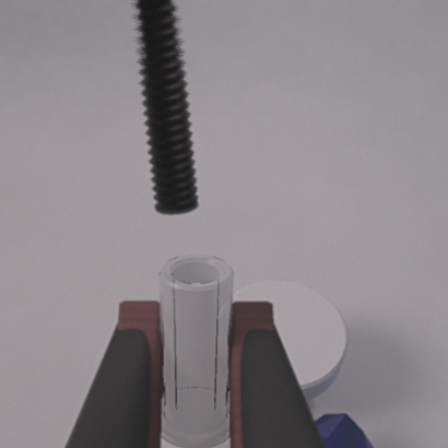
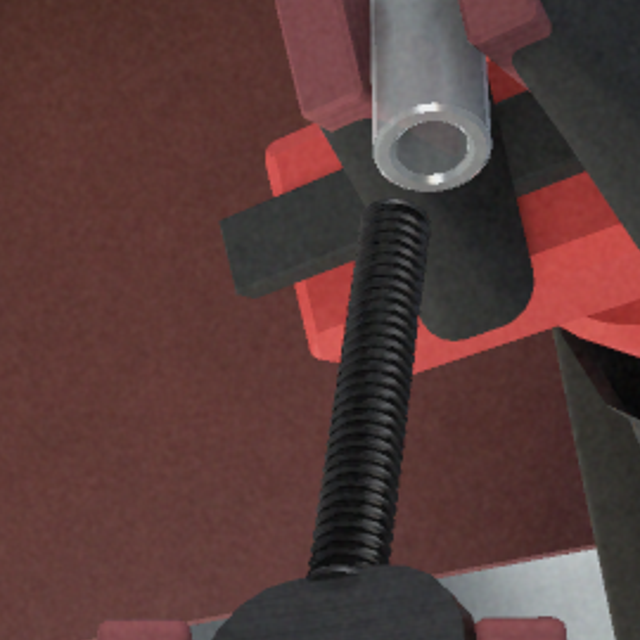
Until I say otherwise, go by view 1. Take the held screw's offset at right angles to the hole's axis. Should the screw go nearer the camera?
Yes
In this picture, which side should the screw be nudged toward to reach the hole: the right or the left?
It should be nudged toward the right.
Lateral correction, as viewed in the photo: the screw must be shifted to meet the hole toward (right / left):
Right
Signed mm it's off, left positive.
2.5 mm
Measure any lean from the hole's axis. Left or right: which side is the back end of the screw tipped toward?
Left
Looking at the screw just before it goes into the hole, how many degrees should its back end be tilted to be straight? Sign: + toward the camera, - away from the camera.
+6°
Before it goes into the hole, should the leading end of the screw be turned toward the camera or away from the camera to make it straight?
away
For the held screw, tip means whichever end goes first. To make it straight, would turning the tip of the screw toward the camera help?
No
